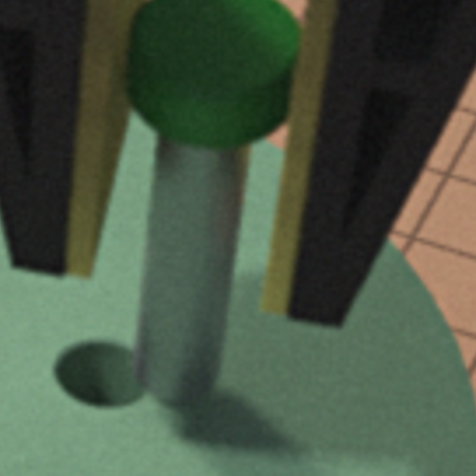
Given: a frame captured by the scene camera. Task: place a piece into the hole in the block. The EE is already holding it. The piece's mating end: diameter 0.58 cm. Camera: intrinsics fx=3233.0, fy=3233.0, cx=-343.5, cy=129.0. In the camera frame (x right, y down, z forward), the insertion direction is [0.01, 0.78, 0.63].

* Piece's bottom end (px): (176, 366)
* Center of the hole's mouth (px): (105, 372)
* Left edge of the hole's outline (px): (56, 366)
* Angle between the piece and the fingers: 0 degrees
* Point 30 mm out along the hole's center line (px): (144, 10)
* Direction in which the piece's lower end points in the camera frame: [0.04, 0.66, 0.75]
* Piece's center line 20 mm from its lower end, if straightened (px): (206, 130)
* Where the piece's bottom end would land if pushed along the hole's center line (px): (174, 383)
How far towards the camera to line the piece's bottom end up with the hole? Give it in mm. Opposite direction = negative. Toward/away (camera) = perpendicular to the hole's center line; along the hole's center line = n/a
0
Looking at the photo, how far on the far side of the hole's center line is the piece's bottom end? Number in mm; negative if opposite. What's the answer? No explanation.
0
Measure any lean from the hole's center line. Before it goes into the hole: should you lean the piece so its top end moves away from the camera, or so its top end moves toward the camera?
away
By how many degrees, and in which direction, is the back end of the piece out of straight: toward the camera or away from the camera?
10°, toward the camera
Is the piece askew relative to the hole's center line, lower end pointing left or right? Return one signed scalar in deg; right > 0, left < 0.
0
